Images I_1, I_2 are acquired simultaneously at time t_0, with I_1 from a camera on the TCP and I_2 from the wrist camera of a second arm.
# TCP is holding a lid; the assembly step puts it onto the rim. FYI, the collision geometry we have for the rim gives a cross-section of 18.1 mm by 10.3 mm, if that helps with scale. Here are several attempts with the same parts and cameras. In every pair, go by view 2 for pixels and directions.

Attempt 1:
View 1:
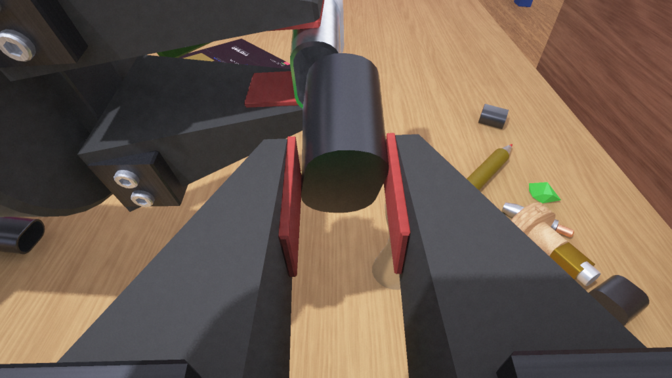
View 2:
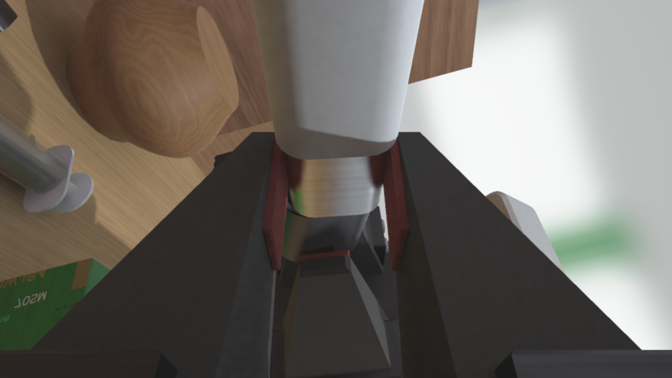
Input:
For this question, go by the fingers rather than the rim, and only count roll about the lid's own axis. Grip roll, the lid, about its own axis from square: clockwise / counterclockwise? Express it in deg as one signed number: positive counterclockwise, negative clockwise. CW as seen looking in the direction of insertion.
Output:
-10

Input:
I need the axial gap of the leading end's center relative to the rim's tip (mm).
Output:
3.1

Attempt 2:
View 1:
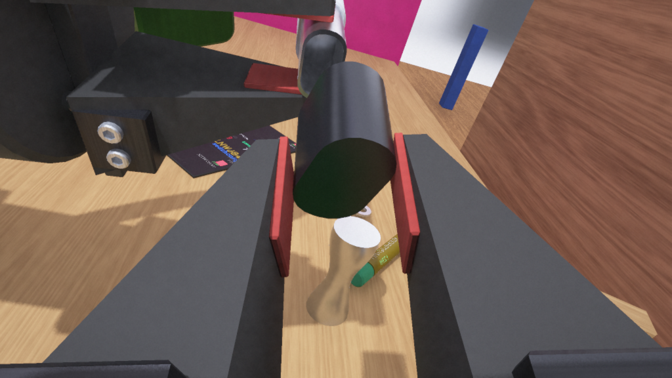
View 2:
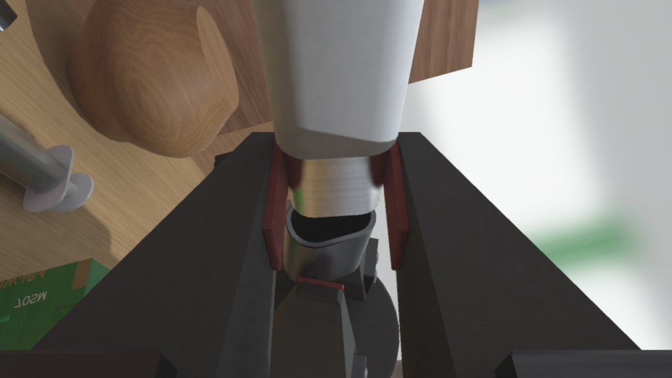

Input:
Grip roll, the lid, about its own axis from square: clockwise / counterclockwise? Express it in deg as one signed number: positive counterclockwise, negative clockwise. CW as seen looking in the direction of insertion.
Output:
-30

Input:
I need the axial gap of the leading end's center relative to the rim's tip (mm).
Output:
14.9

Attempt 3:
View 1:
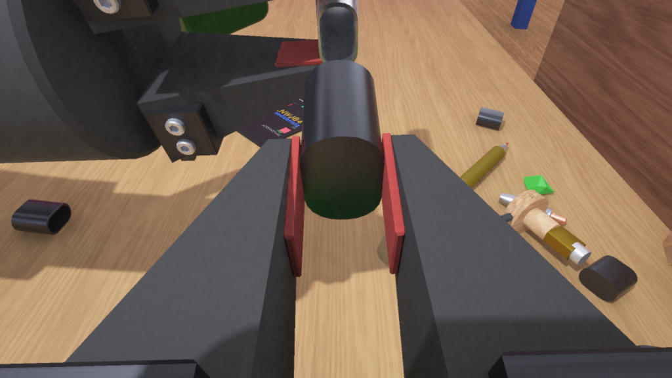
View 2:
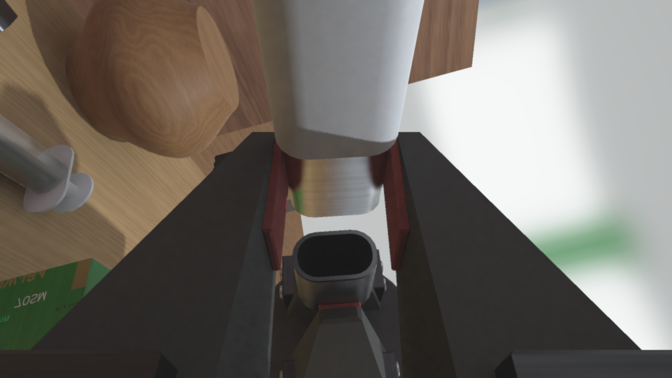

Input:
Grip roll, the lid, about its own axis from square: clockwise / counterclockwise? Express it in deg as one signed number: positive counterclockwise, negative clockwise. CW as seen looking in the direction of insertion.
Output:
0

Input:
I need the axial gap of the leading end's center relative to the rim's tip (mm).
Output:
27.8

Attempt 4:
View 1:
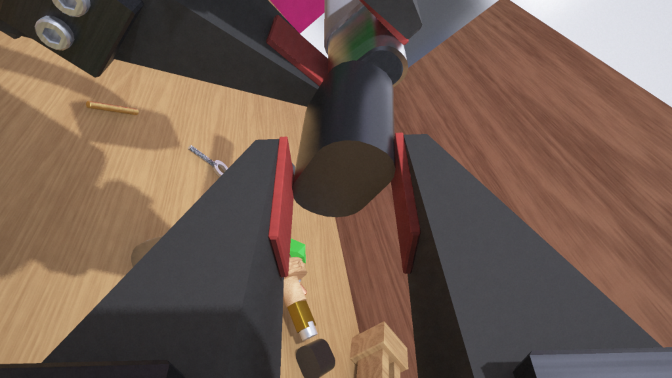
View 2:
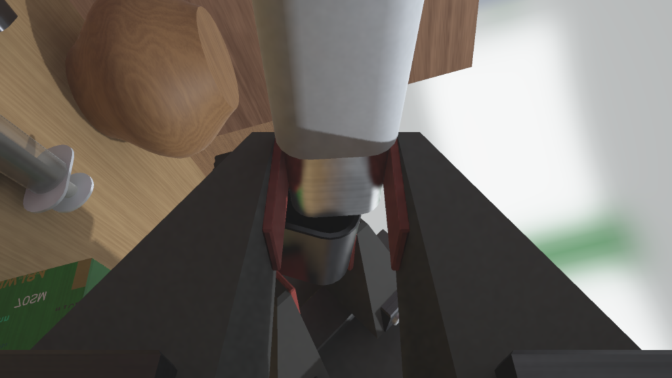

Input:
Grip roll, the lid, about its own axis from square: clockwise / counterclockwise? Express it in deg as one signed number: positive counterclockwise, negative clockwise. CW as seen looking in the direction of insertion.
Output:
-30

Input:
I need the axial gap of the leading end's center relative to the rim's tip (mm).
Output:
2.7

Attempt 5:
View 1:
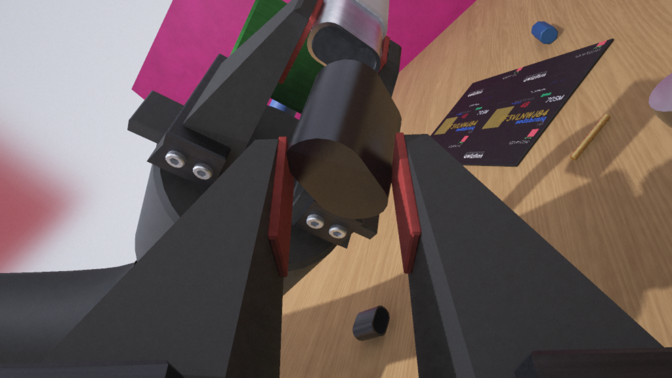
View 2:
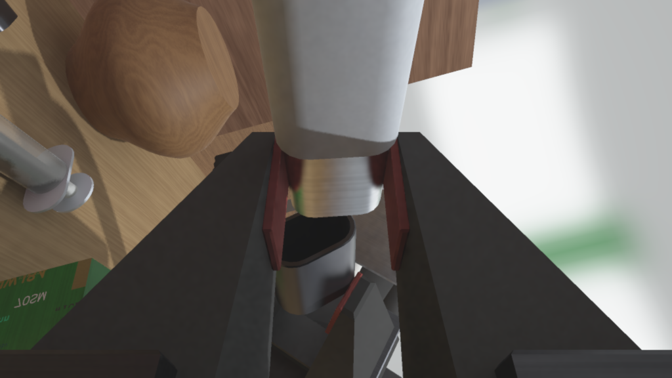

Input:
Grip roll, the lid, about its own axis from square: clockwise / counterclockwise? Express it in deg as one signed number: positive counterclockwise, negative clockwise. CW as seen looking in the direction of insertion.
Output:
29

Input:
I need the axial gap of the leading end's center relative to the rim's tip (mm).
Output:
14.7
